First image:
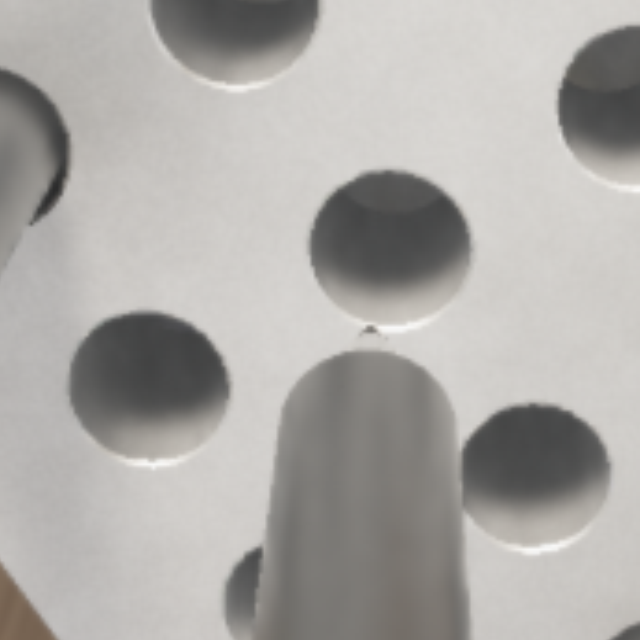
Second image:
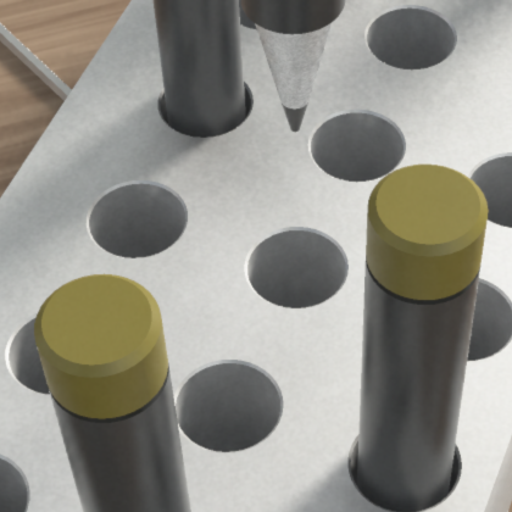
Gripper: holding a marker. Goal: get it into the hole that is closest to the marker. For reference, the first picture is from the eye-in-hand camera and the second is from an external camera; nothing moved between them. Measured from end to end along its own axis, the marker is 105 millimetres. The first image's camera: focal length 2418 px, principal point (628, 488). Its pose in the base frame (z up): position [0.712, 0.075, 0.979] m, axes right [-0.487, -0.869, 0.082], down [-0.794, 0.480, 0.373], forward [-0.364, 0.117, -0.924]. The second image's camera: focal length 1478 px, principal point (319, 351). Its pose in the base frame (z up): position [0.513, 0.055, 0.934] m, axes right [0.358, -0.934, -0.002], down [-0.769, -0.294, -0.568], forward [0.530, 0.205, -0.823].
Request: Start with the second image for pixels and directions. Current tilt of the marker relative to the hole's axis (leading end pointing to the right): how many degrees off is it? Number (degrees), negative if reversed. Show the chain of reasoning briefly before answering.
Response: Leading end at (295, 128)
20 mm back along its center line: (293, 30)
If it were straight, that would be at (292, 29)
The difference has a component of 0.7 px to the right
At about 7.17 px/mm, that's 0.7 / 7.17 = 0.1 mm
Its tail end leans asin(0.1 / 20) = 0° that way
So: 0
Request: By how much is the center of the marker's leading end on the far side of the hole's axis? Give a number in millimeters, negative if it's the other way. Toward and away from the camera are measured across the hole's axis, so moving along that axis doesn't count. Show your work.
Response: The second image: leading end at (295, 128), hole at (296, 266)
The first image: leading end at (370, 332), hole at (390, 250)
Let g be the gap along the axis, d the offset away from the second image's camera, and s the offset to the right in the second image
s ≈ 0.3 mm
In the second image it looks 20.8 mm out along the axis: 0.61 g + 0.79 d = 20.8
In the first image it looks 7.5 mm out along the axis: 0.28 g - 0.54 d - 0.79 s = 7.5
Solving: g = 31.5 mm, d = 2.0 mm
So: 2.0
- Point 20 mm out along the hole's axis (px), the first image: (388, 309)
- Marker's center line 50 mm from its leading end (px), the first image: (365, 552)
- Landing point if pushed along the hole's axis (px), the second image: (298, 257)
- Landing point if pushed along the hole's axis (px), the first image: (375, 236)
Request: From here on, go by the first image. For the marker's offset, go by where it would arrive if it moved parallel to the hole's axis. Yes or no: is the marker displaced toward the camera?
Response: Yes
